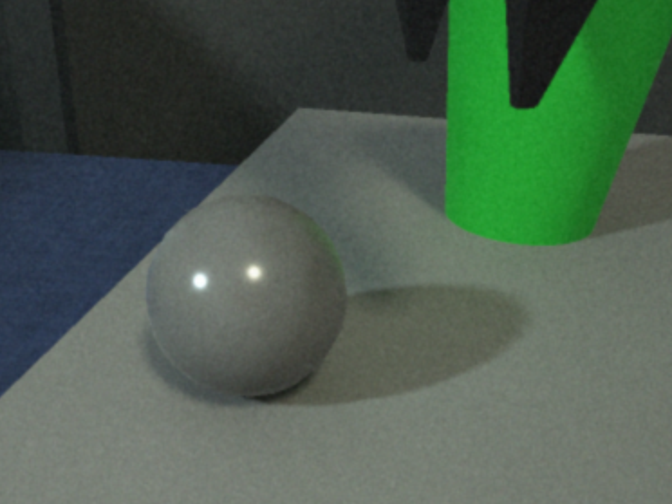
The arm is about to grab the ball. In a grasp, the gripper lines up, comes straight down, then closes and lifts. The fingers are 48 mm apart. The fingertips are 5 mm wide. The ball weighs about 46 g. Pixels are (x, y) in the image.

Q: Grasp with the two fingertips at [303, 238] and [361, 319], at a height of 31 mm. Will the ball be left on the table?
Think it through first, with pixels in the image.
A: Way in: clear.
The fingers overlap it by 12 mm from their tips.
They meet a corner or a slope.
That's too steep for friction to hold.
Answer: Yes.
